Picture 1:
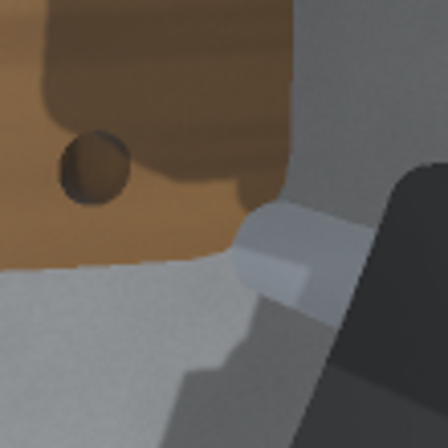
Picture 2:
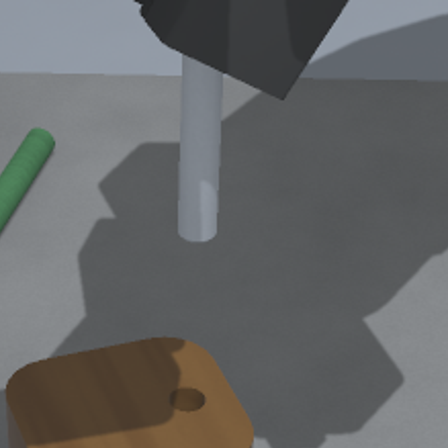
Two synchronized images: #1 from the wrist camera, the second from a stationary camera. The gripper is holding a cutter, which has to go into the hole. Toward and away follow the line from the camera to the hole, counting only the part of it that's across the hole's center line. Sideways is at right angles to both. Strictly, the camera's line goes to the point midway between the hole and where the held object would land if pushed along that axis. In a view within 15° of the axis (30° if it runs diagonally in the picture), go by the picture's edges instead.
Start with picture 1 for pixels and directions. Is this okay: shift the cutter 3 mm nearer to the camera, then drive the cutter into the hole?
Not yet. Tilt the cutter's rear end 3° nearer to the camera, pivoting on its leading end. Then make that move, and push it straight in.
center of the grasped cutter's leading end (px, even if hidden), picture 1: (269, 246)
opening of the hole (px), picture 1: (95, 168)
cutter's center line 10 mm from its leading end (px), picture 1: (335, 271)
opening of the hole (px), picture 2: (187, 399)
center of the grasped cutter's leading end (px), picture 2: (197, 234)
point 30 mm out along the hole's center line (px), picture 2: (193, 266)
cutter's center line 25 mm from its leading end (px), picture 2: (201, 100)
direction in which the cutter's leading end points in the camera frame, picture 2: [-0.06, 0.76, 0.65]
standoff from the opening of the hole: 35 mm
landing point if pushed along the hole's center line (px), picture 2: (189, 389)
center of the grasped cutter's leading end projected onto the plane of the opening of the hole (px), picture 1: (122, 183)
